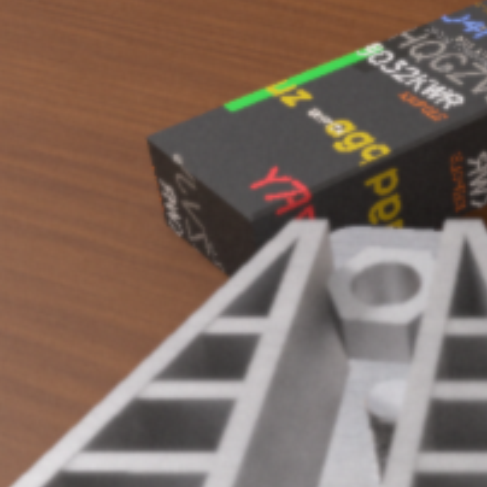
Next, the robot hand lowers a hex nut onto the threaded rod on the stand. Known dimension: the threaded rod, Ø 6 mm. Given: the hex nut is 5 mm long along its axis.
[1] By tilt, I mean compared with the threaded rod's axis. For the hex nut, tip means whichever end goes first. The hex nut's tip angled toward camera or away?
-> away
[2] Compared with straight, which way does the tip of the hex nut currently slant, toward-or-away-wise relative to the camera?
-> Away from the camera
